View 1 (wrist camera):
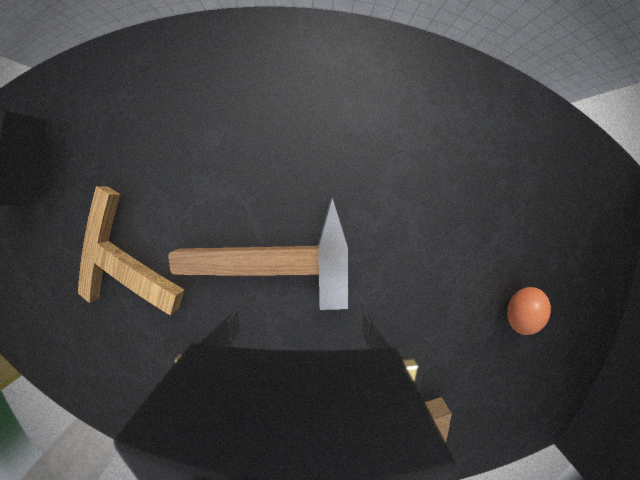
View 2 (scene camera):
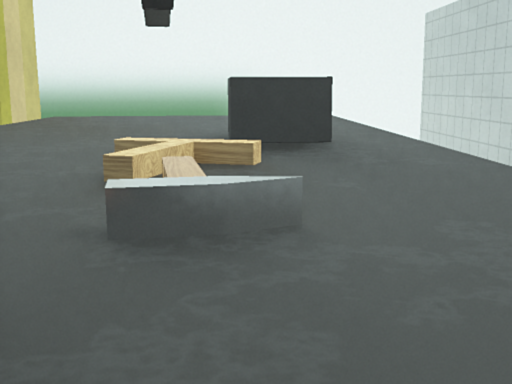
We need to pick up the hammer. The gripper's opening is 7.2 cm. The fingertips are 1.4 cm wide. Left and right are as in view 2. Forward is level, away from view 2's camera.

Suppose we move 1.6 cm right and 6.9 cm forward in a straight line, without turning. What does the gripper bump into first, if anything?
Nothing
